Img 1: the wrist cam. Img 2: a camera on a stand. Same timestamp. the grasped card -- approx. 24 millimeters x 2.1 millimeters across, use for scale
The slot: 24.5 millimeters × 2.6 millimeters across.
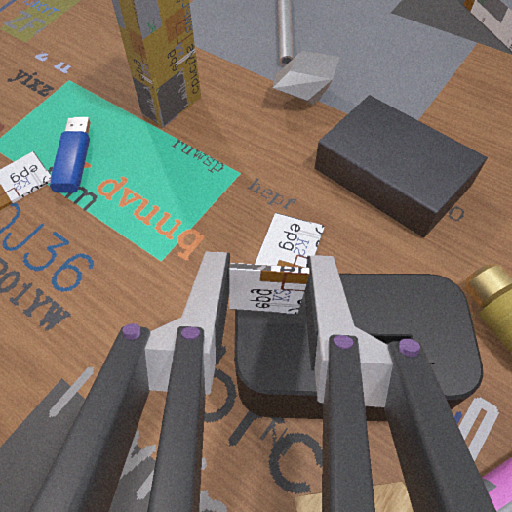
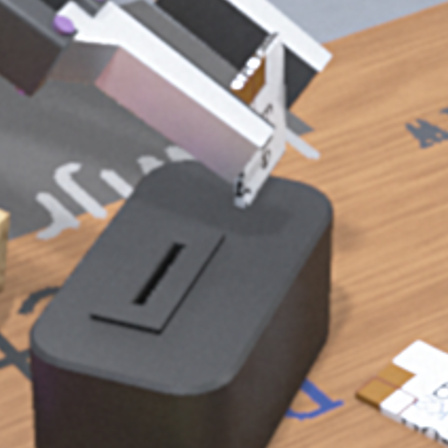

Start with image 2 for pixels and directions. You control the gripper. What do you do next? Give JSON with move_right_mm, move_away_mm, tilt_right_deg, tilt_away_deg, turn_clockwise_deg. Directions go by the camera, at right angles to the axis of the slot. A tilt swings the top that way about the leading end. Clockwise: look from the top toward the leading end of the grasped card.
{"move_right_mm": -22.4, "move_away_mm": -31.6, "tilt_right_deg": 2, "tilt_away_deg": 2, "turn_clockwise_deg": -2}
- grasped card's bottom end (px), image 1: (263, 308)
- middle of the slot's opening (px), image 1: (374, 338)
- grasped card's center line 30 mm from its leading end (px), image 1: (269, 270)
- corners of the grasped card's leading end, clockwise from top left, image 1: (229, 303), (297, 308), (297, 313), (229, 309)
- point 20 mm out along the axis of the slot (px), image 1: (386, 315)
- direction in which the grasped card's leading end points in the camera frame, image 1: [0.06, 0.49, 0.87]
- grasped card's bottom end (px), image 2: (261, 179)
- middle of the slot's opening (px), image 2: (159, 271)
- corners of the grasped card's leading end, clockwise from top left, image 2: (277, 150), (285, 152), (244, 210), (236, 208)
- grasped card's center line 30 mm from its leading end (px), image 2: (257, 66)
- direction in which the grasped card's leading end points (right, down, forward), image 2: [0.03, 0.81, 0.58]
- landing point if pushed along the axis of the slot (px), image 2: (261, 189)
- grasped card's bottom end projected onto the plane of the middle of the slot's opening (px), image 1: (263, 311)
